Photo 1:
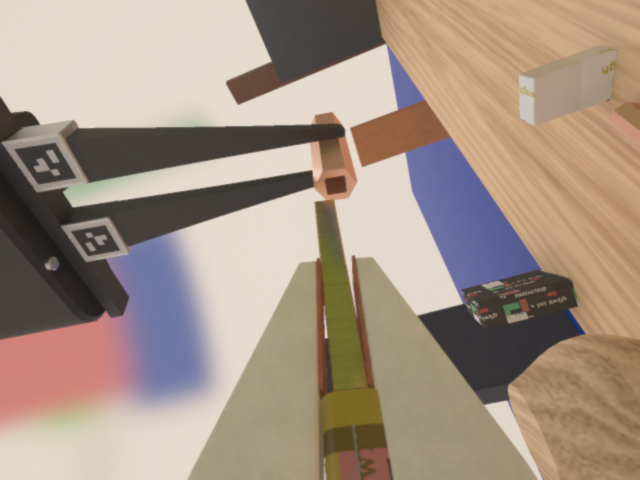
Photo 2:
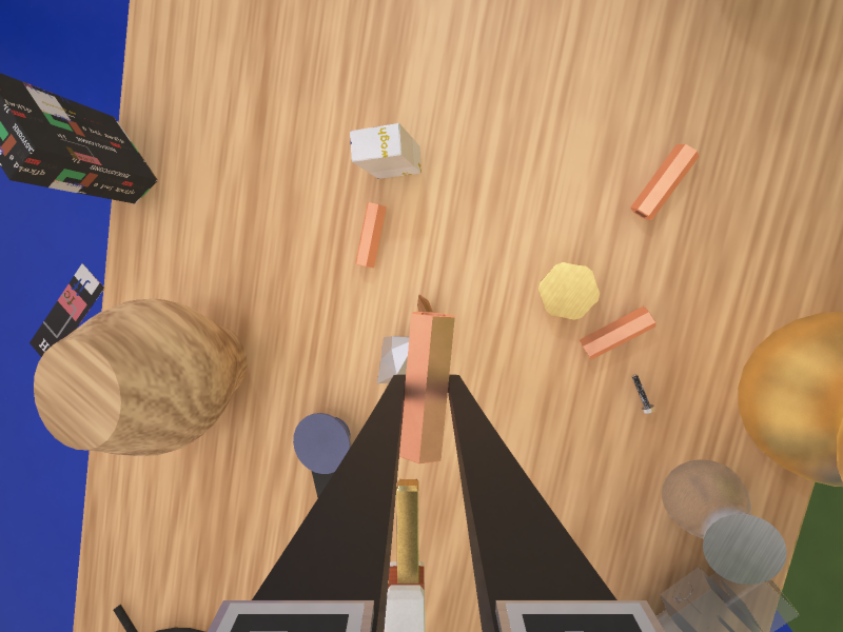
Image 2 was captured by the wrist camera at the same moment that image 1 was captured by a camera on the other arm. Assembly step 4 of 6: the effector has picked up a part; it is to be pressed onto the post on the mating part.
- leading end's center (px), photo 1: [336, 185]
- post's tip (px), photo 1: [324, 207]
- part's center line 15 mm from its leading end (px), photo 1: [331, 161]
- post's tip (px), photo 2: [408, 482]
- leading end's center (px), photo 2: [420, 454]
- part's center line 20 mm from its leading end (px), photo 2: [426, 389]
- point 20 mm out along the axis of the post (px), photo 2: [407, 415]
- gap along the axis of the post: 6.5 mm
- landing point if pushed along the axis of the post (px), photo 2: [420, 475]
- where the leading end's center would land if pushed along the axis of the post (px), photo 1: [338, 195]
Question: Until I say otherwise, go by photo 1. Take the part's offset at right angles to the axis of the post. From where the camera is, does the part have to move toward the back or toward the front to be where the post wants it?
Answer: back
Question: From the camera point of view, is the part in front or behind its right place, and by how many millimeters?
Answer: In front, 3.2 mm
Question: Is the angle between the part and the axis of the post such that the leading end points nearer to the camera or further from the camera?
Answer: further
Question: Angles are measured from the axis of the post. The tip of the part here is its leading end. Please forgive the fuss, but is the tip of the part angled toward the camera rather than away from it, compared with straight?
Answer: No
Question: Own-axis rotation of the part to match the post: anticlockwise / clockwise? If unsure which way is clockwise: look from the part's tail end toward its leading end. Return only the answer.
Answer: anticlockwise
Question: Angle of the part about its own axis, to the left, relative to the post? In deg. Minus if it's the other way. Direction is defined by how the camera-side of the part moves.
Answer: 3
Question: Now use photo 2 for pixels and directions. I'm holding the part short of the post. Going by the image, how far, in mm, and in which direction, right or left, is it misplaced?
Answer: 3.7 mm, right
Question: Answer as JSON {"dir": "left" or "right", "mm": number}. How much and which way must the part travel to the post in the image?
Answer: {"dir": "left", "mm": 3.7}
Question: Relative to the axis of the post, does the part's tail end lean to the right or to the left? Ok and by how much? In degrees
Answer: 5 degrees right
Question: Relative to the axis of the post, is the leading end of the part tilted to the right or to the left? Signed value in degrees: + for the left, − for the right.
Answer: 5
